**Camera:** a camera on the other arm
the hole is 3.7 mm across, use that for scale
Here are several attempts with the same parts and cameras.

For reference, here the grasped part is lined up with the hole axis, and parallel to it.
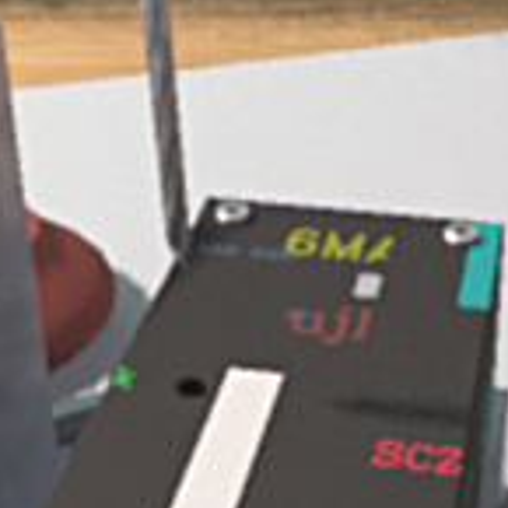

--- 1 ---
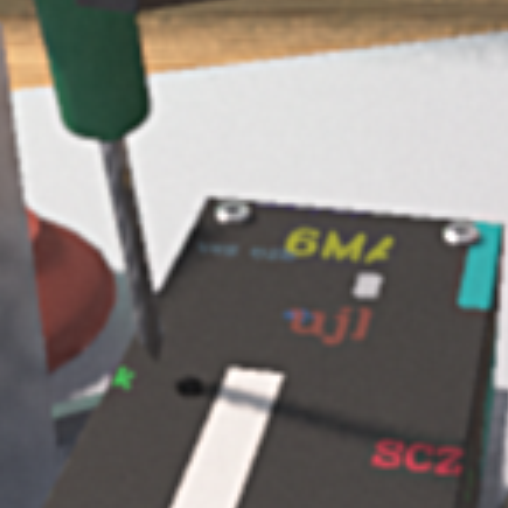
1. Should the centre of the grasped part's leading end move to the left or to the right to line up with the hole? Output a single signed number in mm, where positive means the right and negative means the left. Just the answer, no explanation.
3.9

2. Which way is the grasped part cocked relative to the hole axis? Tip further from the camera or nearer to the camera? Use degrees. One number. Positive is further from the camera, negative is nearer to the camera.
12

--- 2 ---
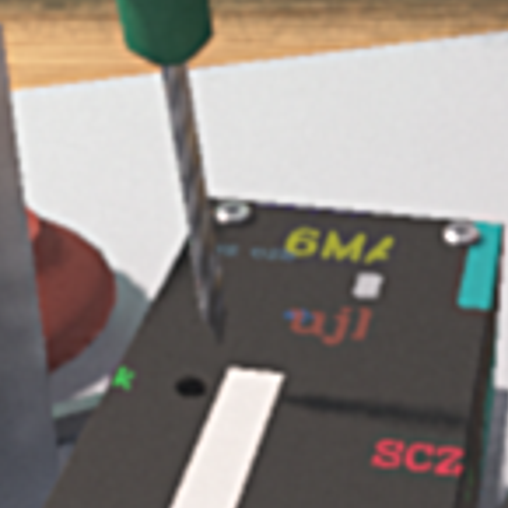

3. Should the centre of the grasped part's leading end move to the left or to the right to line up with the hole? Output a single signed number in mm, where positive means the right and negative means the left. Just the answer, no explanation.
-3.5
